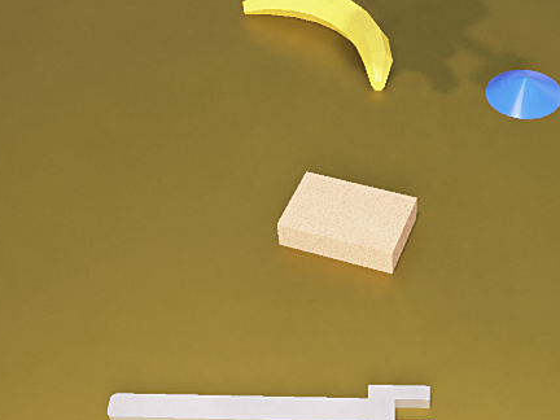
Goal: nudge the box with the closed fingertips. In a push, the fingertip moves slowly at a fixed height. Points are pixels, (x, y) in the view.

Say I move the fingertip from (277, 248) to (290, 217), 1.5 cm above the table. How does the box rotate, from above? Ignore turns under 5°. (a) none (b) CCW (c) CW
c
